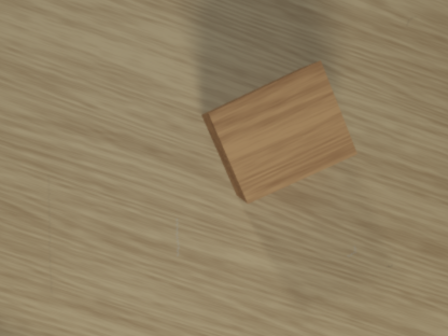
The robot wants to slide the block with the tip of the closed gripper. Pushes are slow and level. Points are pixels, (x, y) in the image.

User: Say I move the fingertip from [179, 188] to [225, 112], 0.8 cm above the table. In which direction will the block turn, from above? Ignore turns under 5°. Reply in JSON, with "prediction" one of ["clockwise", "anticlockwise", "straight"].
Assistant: {"prediction": "clockwise"}
